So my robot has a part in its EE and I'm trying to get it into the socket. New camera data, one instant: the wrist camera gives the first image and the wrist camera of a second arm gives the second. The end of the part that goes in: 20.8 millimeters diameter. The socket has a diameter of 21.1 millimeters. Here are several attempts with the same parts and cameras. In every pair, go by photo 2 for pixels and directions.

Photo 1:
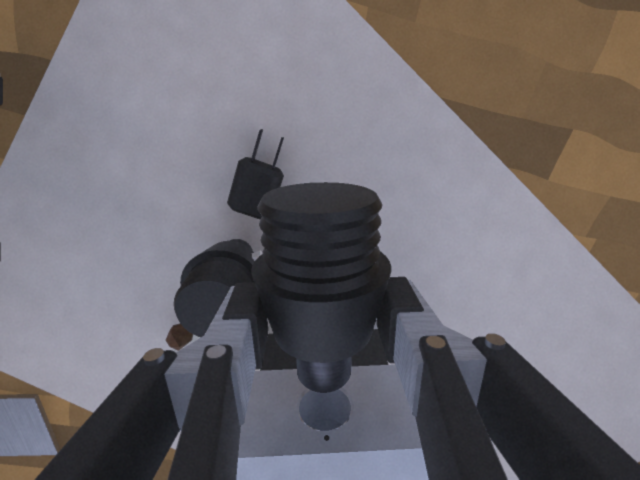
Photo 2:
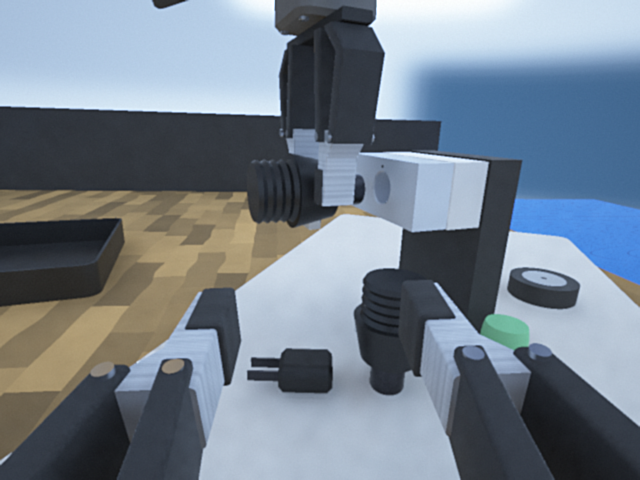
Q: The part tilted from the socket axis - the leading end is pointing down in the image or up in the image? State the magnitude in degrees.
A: 0°
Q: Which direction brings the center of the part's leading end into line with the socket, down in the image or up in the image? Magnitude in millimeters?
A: 0.0 mm
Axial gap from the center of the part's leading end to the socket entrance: 17.4 mm

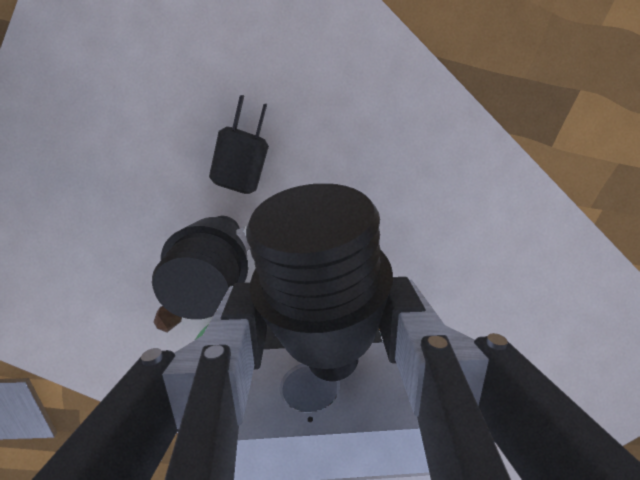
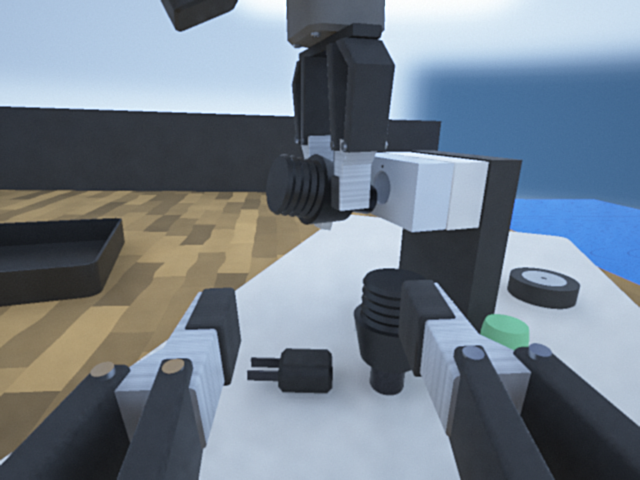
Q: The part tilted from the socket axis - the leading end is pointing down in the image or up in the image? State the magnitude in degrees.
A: Down, 10°
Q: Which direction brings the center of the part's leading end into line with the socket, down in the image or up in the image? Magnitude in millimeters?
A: Up, 7.7 mm
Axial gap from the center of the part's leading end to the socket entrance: 3.3 mm

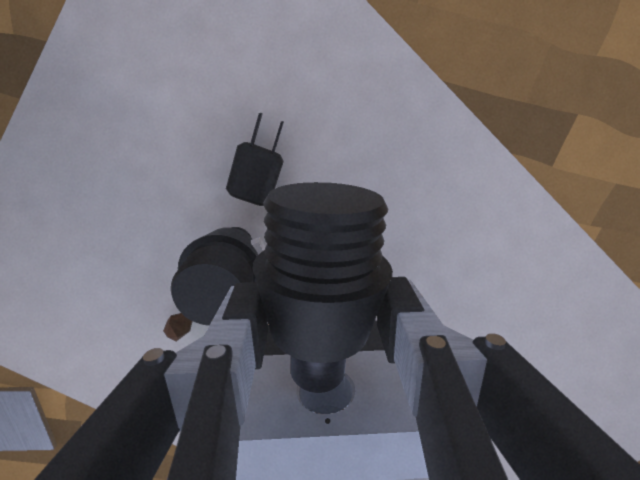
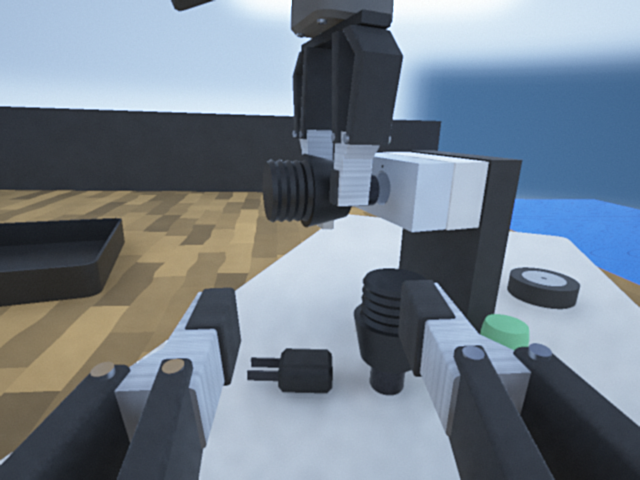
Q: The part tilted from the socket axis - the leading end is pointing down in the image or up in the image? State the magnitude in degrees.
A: Down, 1°
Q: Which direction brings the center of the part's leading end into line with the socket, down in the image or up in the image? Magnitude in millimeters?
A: Up, 1.2 mm
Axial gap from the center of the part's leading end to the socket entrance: 8.2 mm

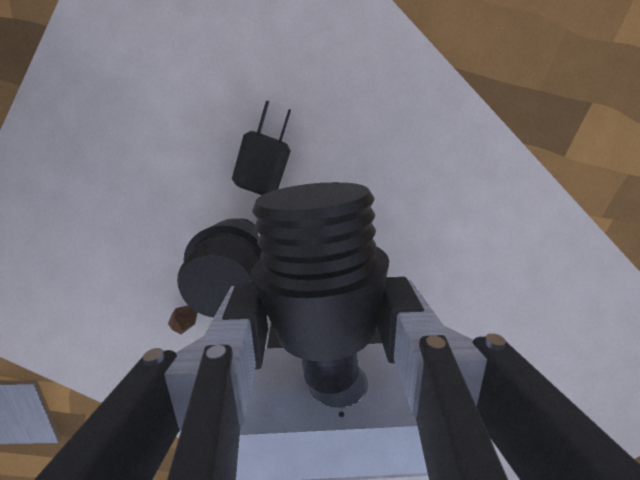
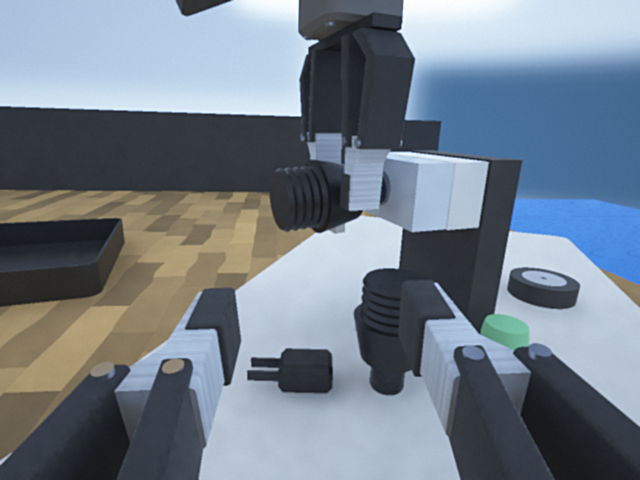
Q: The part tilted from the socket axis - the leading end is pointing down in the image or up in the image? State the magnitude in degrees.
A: Up, 4°
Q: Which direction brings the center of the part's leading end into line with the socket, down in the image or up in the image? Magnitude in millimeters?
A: Up, 1.0 mm
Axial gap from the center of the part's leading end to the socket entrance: 3.7 mm

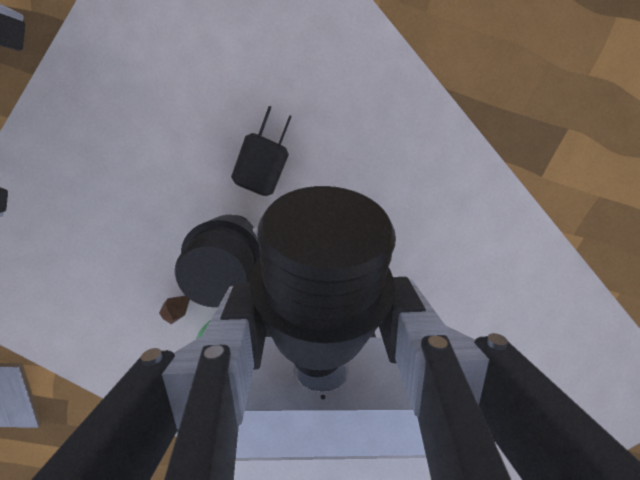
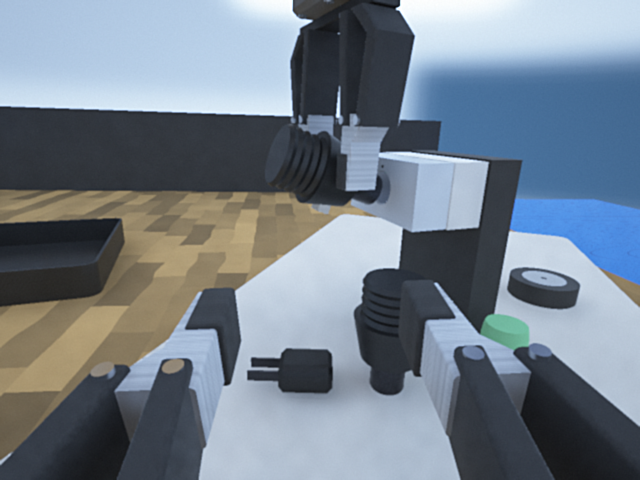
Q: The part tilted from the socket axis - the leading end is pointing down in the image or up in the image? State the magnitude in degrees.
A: Down, 19°
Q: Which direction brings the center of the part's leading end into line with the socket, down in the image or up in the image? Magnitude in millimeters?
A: Up, 1.3 mm
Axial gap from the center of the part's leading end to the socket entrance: 7.3 mm

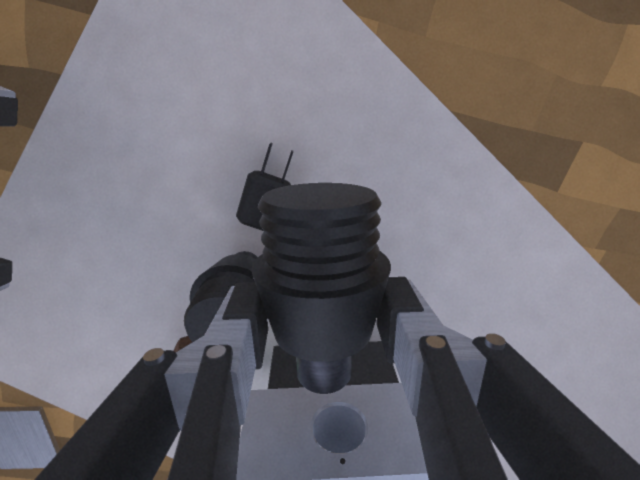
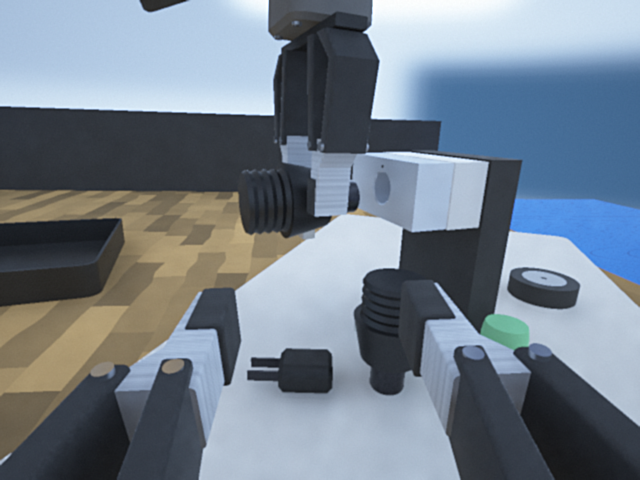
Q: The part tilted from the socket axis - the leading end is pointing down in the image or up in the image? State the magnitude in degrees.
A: Up, 1°
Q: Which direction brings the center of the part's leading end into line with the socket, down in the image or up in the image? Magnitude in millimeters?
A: Up, 4.6 mm
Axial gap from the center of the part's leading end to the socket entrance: 23.8 mm
